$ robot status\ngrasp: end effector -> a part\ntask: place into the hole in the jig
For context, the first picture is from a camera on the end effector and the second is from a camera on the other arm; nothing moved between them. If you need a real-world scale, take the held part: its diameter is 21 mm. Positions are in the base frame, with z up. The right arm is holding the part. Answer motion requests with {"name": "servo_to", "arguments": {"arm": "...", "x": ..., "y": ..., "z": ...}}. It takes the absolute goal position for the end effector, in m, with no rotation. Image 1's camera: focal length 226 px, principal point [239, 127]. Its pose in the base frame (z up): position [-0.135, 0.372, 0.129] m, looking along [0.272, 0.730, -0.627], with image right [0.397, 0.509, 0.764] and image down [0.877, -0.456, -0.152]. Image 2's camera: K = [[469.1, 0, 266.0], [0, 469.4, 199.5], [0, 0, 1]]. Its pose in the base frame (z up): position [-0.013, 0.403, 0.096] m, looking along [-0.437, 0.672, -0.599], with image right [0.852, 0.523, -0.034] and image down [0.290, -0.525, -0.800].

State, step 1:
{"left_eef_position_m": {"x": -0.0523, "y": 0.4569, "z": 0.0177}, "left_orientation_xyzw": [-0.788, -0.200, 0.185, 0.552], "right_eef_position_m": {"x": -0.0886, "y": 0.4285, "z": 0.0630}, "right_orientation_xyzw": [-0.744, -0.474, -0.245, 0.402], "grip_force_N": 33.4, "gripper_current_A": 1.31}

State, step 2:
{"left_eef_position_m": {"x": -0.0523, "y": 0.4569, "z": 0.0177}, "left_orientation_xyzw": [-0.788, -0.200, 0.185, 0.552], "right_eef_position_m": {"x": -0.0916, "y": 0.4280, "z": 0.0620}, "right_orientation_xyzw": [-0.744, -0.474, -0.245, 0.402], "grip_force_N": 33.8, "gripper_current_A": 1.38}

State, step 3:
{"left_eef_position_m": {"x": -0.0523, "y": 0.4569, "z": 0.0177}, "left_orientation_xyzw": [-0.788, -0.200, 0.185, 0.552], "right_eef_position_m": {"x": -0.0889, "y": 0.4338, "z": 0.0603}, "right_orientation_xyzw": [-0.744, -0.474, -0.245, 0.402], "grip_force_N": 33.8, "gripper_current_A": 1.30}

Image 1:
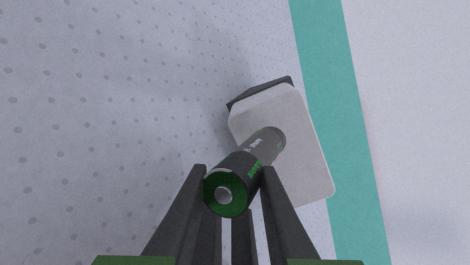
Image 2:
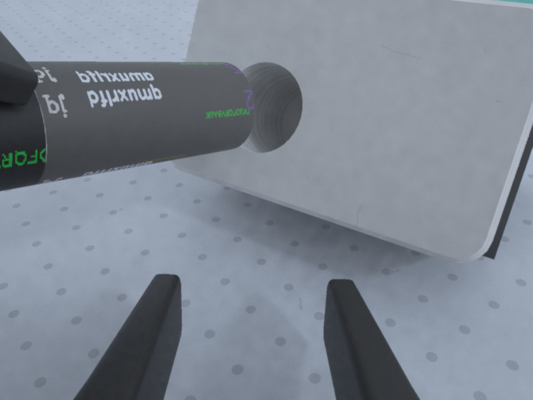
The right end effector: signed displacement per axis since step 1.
{"x": -0.0003, "y": 0.0053, "z": -0.0027}

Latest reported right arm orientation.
[-0.744, -0.474, -0.245, 0.402]

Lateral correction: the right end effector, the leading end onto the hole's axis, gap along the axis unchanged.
{"name": "servo_to", "arguments": {"arm": "right", "x": -0.0849, "y": 0.4349, "z": 0.0621}}
